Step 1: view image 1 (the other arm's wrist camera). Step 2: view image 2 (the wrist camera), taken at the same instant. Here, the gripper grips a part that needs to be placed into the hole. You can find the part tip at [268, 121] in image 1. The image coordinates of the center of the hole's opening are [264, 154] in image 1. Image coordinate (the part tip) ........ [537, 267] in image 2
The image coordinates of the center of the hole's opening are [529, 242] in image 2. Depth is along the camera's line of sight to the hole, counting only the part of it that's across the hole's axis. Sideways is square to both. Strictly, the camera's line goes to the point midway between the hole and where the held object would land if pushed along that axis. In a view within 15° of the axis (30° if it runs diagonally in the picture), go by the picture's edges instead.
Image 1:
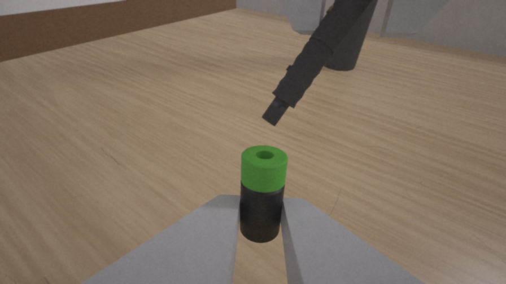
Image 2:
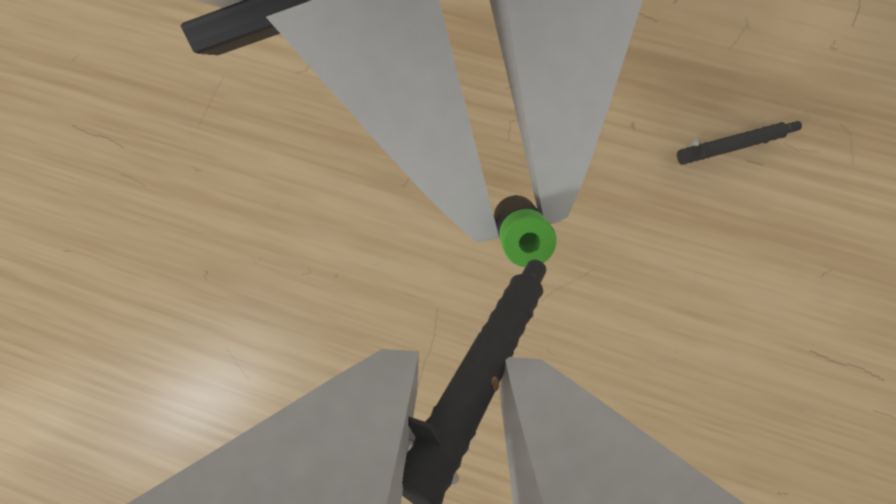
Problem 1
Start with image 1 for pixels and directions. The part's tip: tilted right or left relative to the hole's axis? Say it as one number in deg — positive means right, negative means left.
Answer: -31
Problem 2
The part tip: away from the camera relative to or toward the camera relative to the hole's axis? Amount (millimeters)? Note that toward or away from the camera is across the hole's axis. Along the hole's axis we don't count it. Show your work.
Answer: Image 1: tip at [268, 121], hole at [264, 154]
Image 2: tip at [537, 267], hole at [529, 242]
Let g be the gap along the axis, d the offset away from image 1's camera, and s the offset to the right in image 1
s ≈ 0.3 mm
In image 1 it looks 8.3 mm out along the axis: 0.89 g + 0.46 d = 8.3
In image 2 it looks 5.1 mm out along the axis: 0.34 g + 0.89 d - 0.29 s = 5.1
Solving: g = 7.9 mm, d = 2.8 mm
Final answer: Away, 2.8 mm
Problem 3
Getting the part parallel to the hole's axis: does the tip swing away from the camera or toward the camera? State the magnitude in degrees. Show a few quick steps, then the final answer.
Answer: If it were straight, the part would be seen about 71° from end-on
It's seen about 87° from end-on
Its back end leans 87 - 71 = 16° away from the camera, so its tip points toward the camera
Final answer: Away, 16 deg
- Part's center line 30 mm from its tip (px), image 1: [344, 13]
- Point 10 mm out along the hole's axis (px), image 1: [267, 117]
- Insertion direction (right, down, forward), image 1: [-0.04, 0.91, 0.42]
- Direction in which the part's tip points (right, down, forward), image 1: [-0.57, 0.81, 0.17]
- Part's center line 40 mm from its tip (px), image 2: [441, 444]
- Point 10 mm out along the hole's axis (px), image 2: [538, 258]
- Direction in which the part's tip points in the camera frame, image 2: [0.48, -0.59, 0.66]
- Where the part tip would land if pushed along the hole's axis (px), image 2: [530, 254]
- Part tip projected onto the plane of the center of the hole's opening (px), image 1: [266, 149]
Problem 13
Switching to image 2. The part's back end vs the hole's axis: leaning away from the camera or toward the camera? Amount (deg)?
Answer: Away, 5 deg
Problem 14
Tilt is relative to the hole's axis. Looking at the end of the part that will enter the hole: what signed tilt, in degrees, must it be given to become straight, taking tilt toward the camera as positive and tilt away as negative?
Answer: -5°
